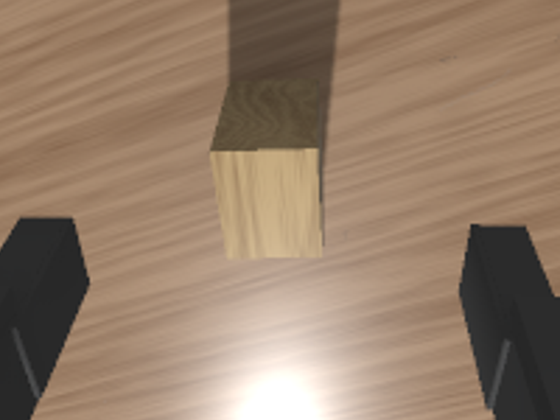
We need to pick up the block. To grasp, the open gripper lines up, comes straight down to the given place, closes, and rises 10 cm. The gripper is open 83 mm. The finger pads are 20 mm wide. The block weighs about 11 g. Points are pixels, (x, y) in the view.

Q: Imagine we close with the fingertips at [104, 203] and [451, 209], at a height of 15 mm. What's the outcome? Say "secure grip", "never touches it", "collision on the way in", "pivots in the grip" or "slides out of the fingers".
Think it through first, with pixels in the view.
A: Way in: clear.
The fingers overlap it by 15 mm from their tips.
Width at the pads: 21 mm
Once gripped, the pads press on it head-on.
Weight: about 11 g
Center of mass: [273, 165], 10 mm horizontally from the middle of where it's gripped
The pads can hold that.
Answer: secure grip
